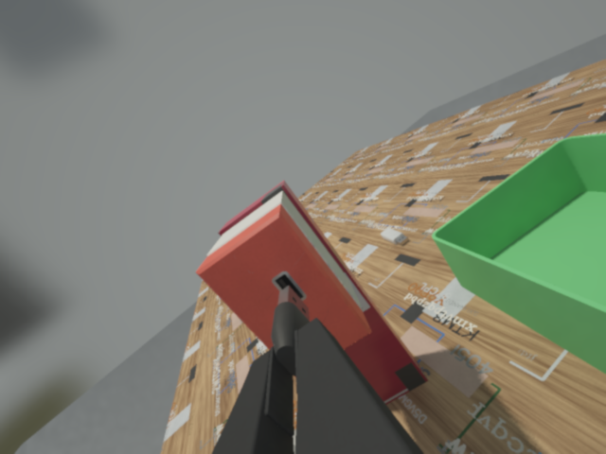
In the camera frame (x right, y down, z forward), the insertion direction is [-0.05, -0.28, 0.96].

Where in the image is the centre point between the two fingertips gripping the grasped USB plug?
(293, 348)
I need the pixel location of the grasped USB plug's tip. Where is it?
(294, 300)
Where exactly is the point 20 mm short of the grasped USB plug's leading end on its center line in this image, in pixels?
(293, 335)
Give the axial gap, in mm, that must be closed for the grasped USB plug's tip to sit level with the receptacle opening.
4.4 mm
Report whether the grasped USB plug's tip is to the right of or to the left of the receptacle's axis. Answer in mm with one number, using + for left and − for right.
-1.7
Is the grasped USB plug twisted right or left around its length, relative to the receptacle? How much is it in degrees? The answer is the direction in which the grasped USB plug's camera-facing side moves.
2 degrees left
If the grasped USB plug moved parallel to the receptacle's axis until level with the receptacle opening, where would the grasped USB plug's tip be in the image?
(293, 293)
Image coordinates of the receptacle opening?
(289, 288)
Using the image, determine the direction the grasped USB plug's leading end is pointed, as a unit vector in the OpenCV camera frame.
[-0.03, -0.25, 0.97]
